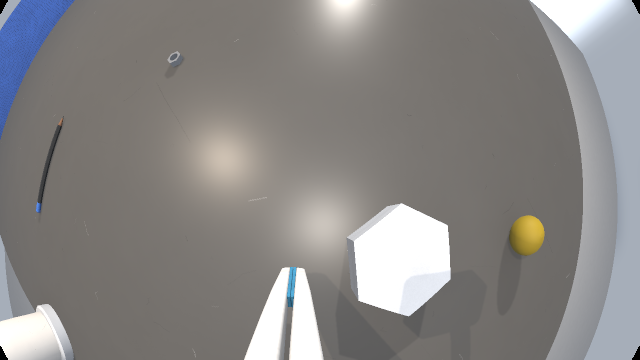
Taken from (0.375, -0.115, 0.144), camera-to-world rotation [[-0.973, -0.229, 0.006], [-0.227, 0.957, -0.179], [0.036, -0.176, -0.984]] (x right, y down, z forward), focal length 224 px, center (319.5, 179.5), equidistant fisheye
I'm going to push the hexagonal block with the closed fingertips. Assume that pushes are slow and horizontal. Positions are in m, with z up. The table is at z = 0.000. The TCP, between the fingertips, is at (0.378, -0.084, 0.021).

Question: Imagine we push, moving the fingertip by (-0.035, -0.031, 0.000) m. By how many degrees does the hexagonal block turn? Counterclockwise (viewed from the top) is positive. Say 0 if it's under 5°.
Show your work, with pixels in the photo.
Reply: The push goes from (293, 272) to (367, 231).
In the photo, it goes mostly right.
The center of mass is at (399, 259). Projected to the push's height, it's at (404, 261).
The push's line passes above the center of mass.
Pushing right, above the center of mass, turns it clockwise.
Answer: -17
